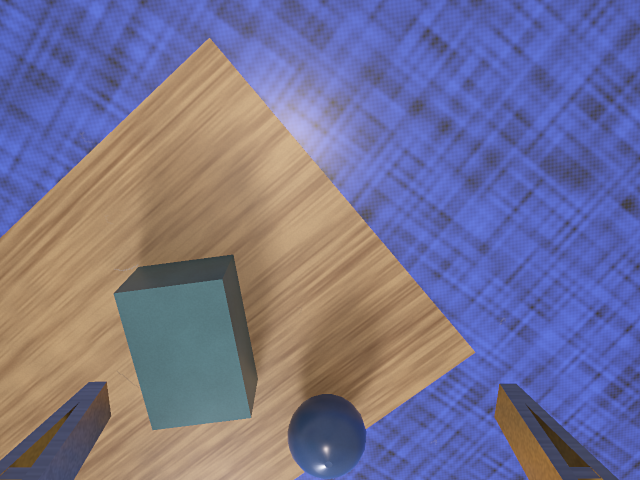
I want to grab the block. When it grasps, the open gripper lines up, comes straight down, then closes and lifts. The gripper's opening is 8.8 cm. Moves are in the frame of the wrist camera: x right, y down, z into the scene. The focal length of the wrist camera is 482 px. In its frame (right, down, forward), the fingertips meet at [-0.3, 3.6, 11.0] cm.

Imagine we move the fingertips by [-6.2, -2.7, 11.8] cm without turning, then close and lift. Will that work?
No.

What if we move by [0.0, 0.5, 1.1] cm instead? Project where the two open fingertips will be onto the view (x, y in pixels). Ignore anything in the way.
[129, 404] and [480, 405]

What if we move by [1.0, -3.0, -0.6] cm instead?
[144, 264] and [552, 269]
